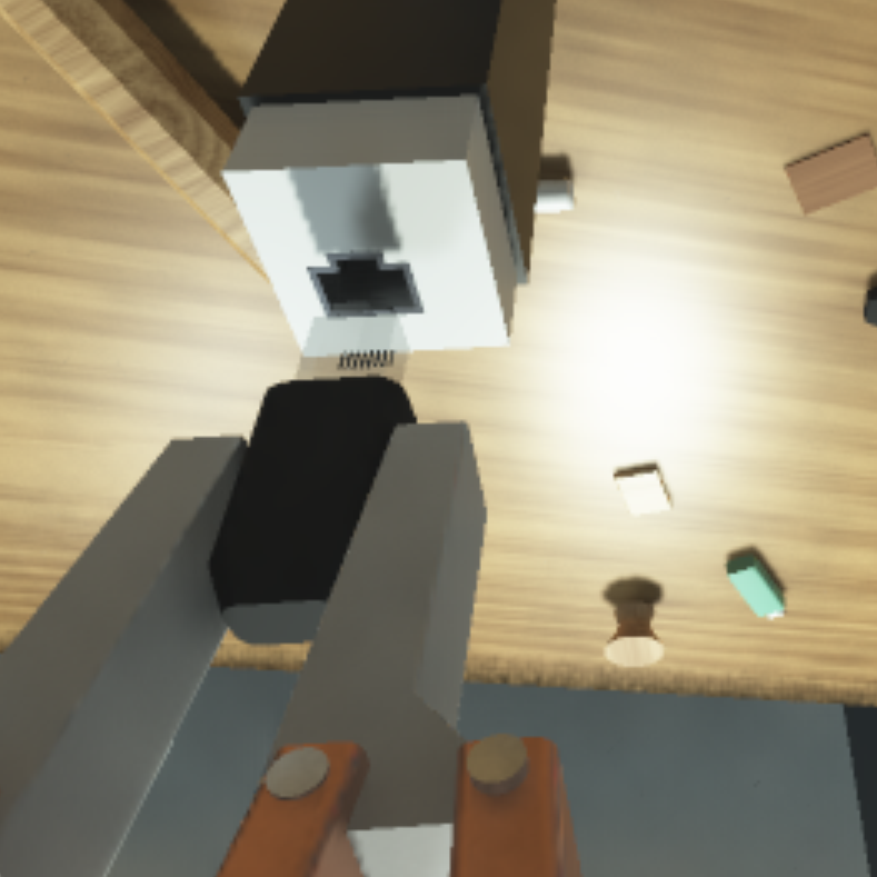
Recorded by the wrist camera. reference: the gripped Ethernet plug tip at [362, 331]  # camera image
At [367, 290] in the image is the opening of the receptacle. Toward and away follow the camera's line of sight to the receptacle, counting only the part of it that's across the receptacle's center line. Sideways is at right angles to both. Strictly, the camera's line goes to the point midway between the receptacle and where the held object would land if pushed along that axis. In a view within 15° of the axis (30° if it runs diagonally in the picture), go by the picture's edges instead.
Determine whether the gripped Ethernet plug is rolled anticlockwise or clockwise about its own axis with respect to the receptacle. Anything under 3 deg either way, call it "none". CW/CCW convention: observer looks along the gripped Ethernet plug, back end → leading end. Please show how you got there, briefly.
Across its leading end, its midline runs from [321, 334] to [404, 328]
Matched to the receptacle, that would run from [321, 334] to [404, 329]
So it's rolled about 0°
Final answer: none
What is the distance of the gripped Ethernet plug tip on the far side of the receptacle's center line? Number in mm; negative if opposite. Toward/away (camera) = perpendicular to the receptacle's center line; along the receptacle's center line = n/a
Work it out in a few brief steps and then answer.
Leading end at [362, 331], receptacle at [367, 290]
Gap along the axis ≈ 8.2 mm
Pushed straight in, it lands at [372, 294]
Its miss has a component of 1.5 px further from the camera
Scale that way ≈ 5.12 px/mm
Offset = 1.5 / 5.12 = 0.3 mm
Final answer: 0.3
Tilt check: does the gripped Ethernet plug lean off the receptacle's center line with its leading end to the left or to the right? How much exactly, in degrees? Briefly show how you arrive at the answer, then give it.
Leading end at [362, 331]
30 mm back along its center line: [320, 495]
If it were straight, that would be at [320, 497]
The difference has a component of 0.0 px to the right
At about 8.81 px/mm, that's 0.0 / 8.81 = 0.0 mm
Its back end leans asin(0.0 / 30) = 0° that way
Final answer: 0 deg
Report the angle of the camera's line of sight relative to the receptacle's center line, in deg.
42
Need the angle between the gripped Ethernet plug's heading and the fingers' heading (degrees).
14
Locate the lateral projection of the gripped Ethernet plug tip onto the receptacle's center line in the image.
[357, 328]
